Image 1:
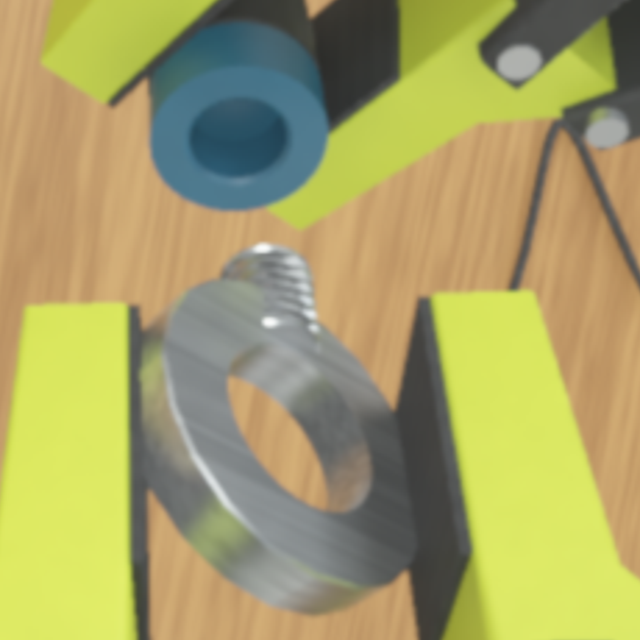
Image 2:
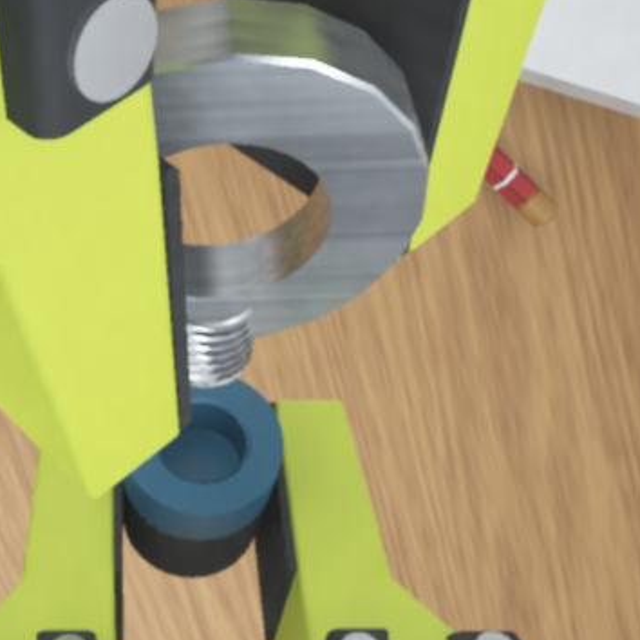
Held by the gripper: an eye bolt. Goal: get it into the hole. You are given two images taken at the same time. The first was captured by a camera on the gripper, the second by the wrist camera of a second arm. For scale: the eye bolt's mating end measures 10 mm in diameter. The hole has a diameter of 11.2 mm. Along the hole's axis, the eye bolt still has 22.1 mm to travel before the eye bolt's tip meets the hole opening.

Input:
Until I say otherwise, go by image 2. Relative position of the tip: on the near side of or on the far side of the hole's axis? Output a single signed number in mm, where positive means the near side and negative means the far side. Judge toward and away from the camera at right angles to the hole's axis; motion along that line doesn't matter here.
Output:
+0.8
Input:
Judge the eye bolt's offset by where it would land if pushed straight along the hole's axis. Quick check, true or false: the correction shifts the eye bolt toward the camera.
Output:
False
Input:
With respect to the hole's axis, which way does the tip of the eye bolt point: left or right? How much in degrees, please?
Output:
right, 2°
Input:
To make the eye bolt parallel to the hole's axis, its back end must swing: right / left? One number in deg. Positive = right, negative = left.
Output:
+2
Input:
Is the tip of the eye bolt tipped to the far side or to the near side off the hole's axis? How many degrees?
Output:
near side, 2°
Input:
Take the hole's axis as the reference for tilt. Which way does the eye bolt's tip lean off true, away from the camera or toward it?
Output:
Toward
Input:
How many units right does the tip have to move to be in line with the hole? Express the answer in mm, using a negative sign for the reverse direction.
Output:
+1.3
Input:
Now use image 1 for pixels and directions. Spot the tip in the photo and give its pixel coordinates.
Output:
(264, 276)
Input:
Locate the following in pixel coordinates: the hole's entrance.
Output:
(238, 142)
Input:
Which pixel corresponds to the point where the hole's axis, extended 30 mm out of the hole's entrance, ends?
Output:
(255, 326)
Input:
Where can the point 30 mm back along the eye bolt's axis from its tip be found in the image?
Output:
(286, 514)
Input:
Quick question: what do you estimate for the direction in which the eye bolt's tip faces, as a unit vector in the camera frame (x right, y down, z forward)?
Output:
[-0.01, -0.76, 0.65]
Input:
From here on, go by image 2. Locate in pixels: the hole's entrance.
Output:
(202, 439)
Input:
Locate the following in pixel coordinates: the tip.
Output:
(204, 349)
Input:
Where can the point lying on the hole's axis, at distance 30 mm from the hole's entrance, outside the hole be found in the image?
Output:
(226, 300)
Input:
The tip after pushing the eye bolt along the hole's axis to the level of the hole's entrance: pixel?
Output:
(190, 443)
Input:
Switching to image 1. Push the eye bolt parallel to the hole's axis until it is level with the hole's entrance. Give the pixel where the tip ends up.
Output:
(251, 145)
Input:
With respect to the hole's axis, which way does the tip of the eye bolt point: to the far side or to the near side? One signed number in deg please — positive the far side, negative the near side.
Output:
-3
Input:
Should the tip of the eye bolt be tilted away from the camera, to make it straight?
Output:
Yes
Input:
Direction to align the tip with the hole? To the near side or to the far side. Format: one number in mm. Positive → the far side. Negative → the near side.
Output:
-0.7
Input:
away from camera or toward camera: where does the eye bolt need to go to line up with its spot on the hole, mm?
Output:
toward camera, 0.7 mm
